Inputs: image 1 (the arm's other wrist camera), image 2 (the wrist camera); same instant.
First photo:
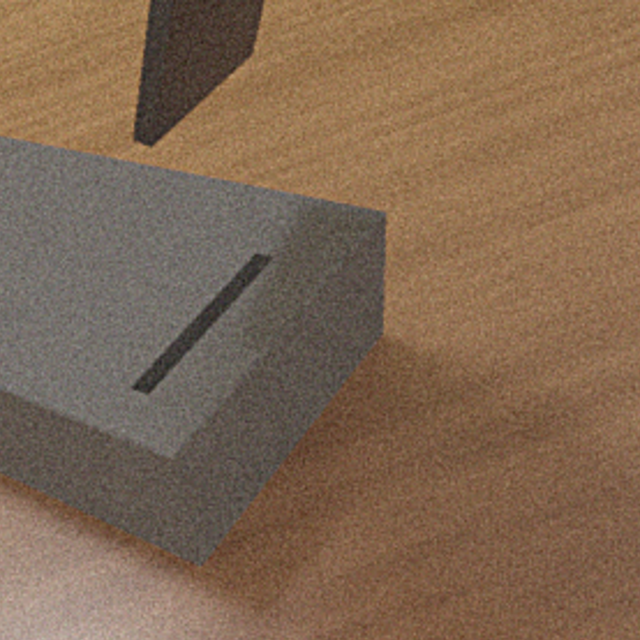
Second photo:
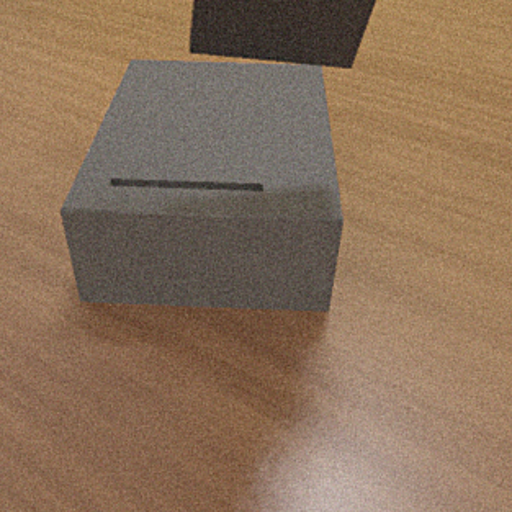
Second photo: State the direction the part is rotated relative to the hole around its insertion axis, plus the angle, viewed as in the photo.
counterclockwise, 9°
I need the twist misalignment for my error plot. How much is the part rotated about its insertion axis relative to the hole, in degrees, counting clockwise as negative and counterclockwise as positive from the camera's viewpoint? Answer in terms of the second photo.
9°
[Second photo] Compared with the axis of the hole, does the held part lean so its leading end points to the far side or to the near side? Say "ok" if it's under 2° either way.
Far side
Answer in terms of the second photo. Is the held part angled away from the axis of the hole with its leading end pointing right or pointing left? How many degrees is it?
Left, 8°
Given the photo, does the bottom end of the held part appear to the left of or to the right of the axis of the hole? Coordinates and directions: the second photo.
Right
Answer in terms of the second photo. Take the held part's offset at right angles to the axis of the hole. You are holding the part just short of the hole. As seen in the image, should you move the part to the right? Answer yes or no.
No
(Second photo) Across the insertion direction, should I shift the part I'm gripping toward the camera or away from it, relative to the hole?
I should shift it toward the camera.
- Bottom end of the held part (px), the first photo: (196, 95)
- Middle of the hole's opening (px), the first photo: (205, 319)
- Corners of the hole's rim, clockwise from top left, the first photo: (256, 252), (274, 257), (148, 395), (129, 388)
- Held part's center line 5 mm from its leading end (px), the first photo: (206, 43)
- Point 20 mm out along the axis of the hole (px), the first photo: (173, 136)
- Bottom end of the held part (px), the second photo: (271, 57)
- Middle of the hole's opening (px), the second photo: (186, 184)
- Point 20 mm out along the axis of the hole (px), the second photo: (179, 45)
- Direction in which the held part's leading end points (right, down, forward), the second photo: [-0.16, 0.42, 0.89]
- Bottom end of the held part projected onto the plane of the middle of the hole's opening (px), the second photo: (265, 167)
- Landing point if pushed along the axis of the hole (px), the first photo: (218, 241)
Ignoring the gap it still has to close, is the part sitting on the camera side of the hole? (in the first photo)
No
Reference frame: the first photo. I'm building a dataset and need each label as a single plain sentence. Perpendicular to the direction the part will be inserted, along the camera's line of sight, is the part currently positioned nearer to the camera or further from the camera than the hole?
It is positioned further from the camera.
